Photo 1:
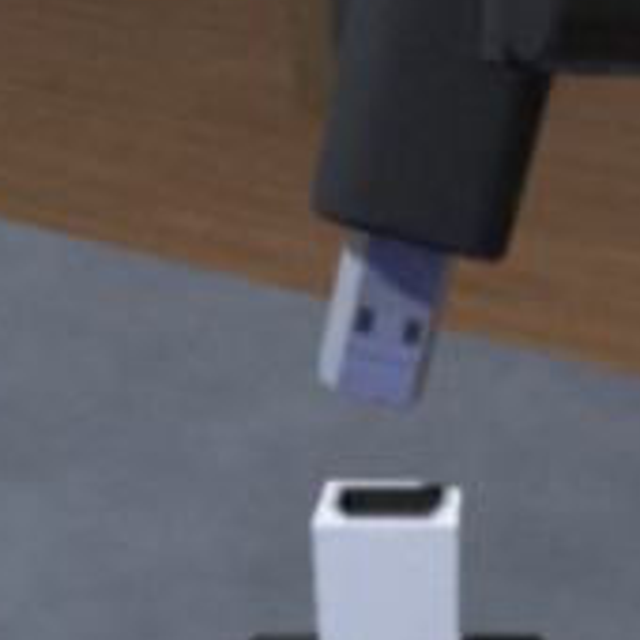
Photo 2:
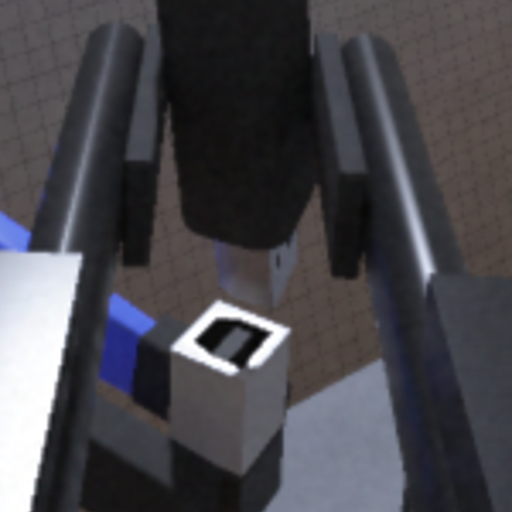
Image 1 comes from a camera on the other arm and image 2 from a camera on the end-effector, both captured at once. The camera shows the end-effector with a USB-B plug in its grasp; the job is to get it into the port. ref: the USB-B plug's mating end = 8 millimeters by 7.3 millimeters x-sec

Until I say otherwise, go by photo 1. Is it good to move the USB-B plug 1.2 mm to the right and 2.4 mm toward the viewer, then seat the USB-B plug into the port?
No. Tilt the USB-B plug's back end 15.0° to the left, pivoting on its tip. Roll it 6.8° clockwise, as seen from its back end. Then make that move, and guide it straight in.
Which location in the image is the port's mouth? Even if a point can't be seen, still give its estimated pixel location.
[389, 502]
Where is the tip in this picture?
[369, 388]
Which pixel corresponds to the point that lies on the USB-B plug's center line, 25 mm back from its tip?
[449, 46]
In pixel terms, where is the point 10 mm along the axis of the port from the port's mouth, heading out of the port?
[385, 376]
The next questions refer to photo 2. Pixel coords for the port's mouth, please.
[231, 339]
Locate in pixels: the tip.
[256, 277]
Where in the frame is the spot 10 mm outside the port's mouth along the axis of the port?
[234, 265]
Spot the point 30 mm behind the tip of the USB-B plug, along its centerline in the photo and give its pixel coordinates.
[239, 72]
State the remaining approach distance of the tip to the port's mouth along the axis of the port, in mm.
8.5 mm
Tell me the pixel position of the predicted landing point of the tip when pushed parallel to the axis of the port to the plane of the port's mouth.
[253, 339]
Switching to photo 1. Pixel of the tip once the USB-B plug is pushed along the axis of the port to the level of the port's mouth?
[373, 493]
